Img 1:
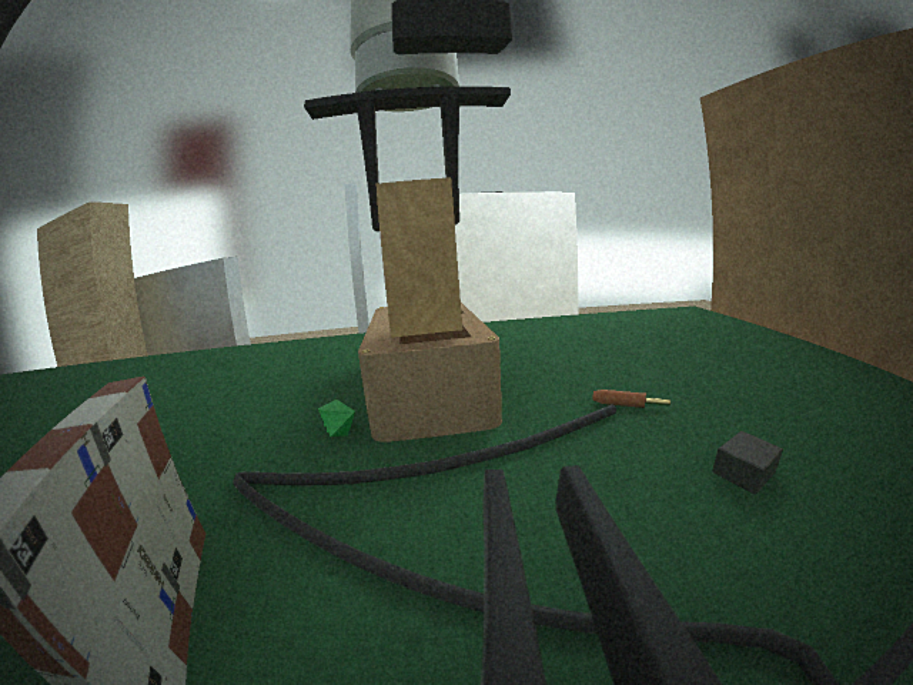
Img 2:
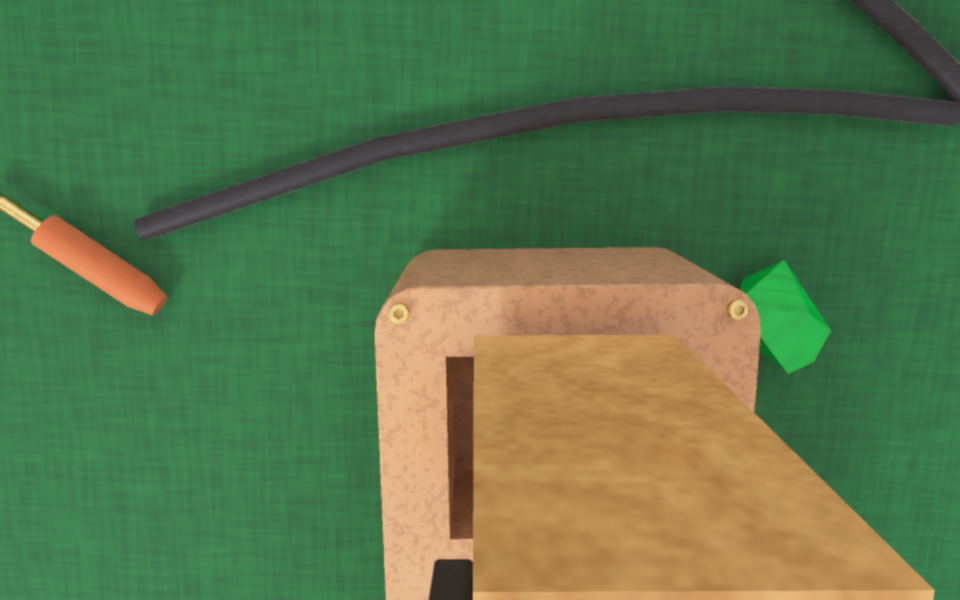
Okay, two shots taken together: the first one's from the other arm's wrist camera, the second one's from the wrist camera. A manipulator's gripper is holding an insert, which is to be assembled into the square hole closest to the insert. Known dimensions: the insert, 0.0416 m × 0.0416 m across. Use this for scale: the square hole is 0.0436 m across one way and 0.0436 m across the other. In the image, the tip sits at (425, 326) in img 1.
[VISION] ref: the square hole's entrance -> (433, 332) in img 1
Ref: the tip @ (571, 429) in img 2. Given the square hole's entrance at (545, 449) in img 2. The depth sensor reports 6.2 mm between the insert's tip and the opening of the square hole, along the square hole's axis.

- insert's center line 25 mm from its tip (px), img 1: (421, 286)
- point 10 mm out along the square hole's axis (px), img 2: (549, 469)
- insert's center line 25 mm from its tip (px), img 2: (589, 483)
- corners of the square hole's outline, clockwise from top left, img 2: (445, 356), (646, 354), (639, 537), (449, 539)
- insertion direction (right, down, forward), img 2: [0.00, -0.21, 0.98]
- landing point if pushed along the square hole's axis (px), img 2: (568, 418)
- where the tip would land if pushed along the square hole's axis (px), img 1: (426, 335)

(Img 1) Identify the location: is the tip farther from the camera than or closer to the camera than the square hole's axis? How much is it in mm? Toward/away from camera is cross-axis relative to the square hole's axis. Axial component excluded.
7 mm closer

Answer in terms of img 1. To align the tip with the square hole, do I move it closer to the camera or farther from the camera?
farther

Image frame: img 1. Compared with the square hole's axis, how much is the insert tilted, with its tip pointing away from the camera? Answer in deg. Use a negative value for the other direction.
0

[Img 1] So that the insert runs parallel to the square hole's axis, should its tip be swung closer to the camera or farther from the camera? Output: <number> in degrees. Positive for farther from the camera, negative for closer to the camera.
0

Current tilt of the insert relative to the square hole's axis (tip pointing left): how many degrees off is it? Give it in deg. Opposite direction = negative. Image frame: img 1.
0

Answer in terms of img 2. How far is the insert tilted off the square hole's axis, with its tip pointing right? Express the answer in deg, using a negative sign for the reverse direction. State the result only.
0
